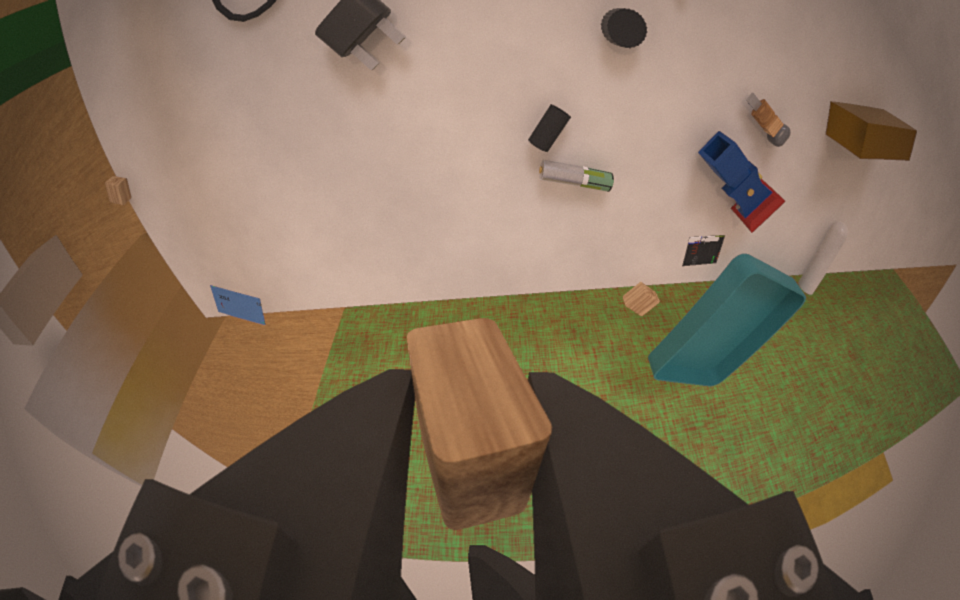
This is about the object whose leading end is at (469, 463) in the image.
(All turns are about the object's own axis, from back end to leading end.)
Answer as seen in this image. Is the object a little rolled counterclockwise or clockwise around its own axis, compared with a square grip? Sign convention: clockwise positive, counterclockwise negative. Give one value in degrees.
-16.6
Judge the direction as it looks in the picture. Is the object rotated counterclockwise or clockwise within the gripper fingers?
Counterclockwise
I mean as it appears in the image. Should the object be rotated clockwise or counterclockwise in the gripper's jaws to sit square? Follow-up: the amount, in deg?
16.6 deg clockwise
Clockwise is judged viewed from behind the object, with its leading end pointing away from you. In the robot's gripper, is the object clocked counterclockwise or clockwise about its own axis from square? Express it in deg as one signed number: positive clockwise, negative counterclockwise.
-16.6
